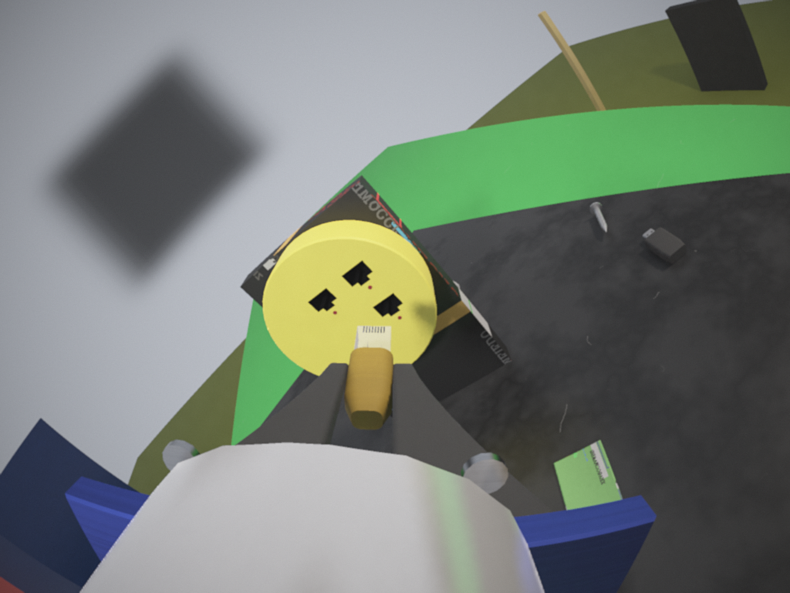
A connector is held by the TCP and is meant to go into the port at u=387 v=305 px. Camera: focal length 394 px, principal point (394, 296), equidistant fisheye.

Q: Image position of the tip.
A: (374, 333)

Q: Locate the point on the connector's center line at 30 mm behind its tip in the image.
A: (369, 396)

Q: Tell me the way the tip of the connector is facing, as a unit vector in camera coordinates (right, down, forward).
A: [0.02, -0.55, 0.84]

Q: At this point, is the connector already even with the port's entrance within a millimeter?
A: no

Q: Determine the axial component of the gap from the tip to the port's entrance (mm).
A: 39.5 mm

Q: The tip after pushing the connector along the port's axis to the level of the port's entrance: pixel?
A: (378, 278)

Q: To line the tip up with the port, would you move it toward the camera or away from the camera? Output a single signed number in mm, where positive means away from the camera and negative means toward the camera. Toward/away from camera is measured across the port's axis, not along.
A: 13.7

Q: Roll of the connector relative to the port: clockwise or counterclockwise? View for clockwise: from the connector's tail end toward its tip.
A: clockwise

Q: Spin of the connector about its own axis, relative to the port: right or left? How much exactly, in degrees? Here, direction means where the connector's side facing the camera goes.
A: right, 39 deg

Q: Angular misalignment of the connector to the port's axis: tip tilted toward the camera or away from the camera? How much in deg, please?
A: toward, 2 deg

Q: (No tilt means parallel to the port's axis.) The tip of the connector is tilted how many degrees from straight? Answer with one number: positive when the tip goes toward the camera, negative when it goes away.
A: +2°

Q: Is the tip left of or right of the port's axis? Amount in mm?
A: left, 4.7 mm

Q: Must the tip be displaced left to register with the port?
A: no
